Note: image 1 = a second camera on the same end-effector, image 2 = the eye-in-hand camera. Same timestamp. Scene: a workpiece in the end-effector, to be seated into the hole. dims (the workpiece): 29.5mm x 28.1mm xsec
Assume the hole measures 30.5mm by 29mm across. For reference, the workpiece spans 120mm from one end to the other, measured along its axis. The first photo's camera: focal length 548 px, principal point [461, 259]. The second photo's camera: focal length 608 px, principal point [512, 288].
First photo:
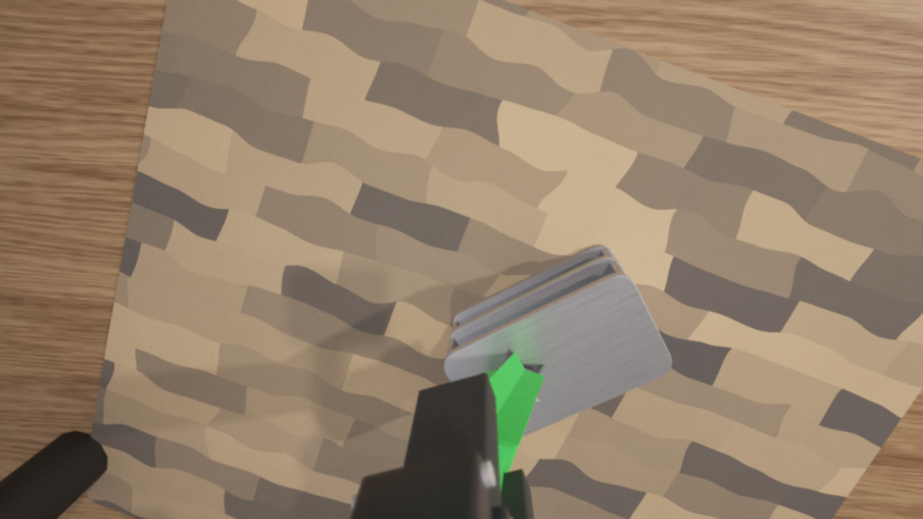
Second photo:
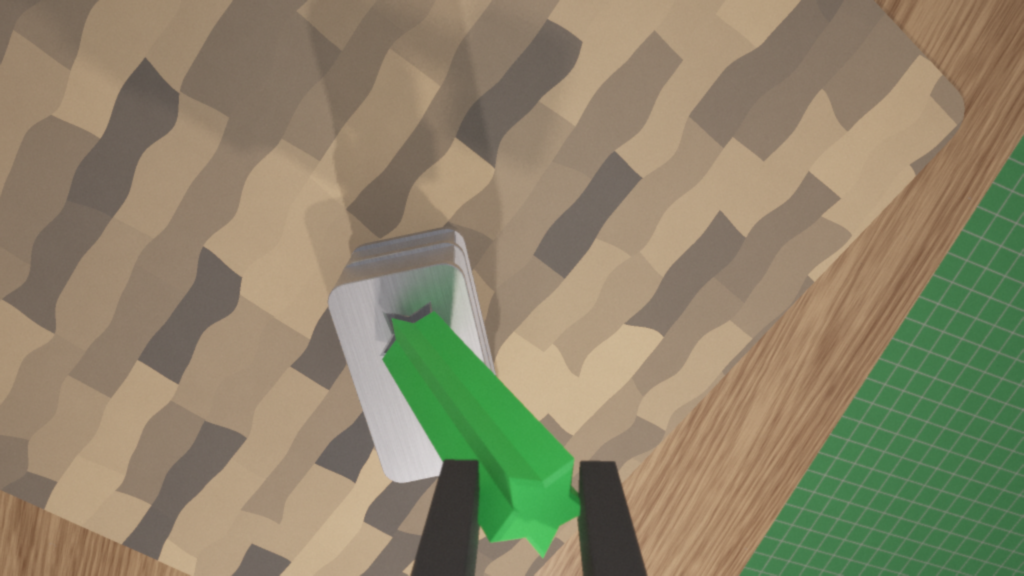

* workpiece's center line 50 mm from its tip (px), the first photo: [500, 404]
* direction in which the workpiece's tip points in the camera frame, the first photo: [0.21, 0.04, 0.98]
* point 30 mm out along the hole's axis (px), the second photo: [409, 369]
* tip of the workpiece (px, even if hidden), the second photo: [414, 341]
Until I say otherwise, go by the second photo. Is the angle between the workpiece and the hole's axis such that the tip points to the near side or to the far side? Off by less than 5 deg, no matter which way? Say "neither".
far side
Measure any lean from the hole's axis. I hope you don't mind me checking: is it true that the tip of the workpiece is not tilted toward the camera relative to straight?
Yes
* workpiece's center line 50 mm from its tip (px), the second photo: [453, 392]
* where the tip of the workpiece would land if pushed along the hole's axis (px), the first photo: [514, 378]
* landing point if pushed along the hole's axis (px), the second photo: [415, 336]
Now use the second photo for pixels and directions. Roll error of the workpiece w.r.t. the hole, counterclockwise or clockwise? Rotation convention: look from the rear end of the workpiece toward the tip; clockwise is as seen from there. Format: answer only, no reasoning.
clockwise
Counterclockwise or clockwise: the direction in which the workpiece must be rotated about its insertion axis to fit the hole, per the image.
counterclockwise
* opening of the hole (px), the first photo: [514, 379]
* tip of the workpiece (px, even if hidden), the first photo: [514, 382]
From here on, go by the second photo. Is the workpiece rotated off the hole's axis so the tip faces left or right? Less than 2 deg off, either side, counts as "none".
left
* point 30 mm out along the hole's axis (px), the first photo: [515, 411]
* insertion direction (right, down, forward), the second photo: [-0.07, -0.36, 0.93]
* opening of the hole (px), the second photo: [414, 336]
